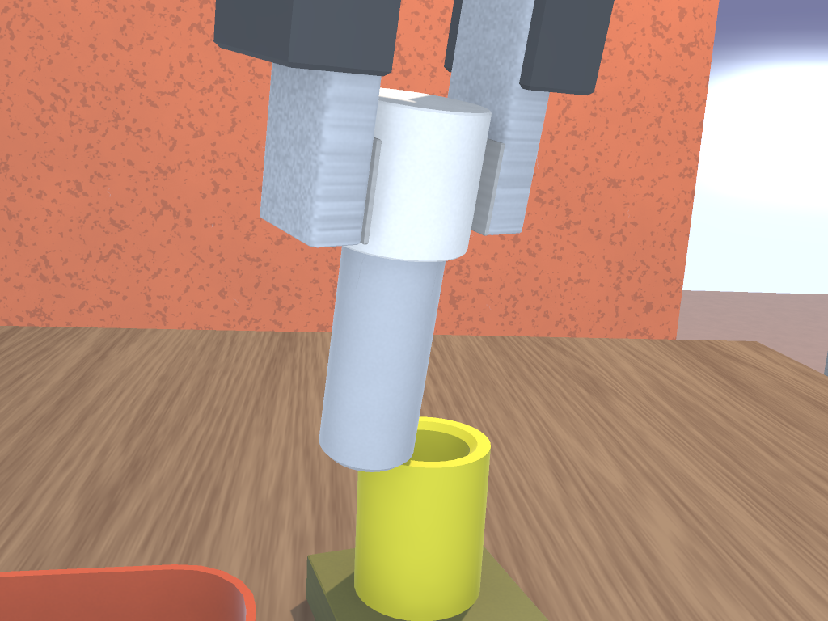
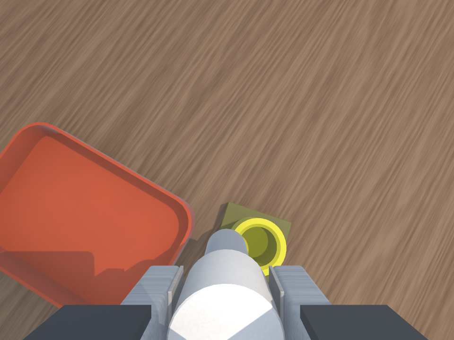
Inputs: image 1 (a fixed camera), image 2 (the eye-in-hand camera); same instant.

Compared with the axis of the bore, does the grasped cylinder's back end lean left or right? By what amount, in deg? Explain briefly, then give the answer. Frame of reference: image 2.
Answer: Tip at [226, 247]
50 mm back along its center line: [226, 281]
If it were straight, that would be at [227, 262]
The difference has a component of 1.1 px left
At about 2.21 px/mm, that's 1.1 / 2.21 = 0.5 mm
Its back end leans asin(0.5 / 50) = 1° that way, so its tip points right
Answer: left, 1°
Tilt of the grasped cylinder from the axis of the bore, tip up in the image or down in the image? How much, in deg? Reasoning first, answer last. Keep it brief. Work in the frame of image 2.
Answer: Tip at [226, 247]
50 mm back along its center line: [226, 281]
If it were straight, that would be at [227, 262]
The difference has a component of 19.4 px down in the image
At about 2.33 px/mm, that's 19.4 / 2.33 = 8.3 mm
Its back end leans asin(8.3 / 50) = 10° that way, so its tip points up in the image
Answer: up, 10°
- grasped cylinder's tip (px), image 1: [365, 449]
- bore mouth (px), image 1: [425, 440]
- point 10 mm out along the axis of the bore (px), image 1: [426, 406]
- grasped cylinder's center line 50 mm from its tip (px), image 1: [391, 272]
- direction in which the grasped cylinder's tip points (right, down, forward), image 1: [-0.15, 0.93, 0.35]
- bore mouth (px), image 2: [258, 246]
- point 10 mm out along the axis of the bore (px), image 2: [260, 248]
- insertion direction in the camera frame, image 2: [-0.01, 0.17, 0.99]
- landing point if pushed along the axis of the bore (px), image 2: [226, 247]
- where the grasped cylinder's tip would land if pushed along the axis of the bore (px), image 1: [365, 456]
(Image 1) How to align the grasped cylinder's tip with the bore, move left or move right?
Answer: right
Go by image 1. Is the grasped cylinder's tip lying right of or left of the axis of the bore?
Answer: left
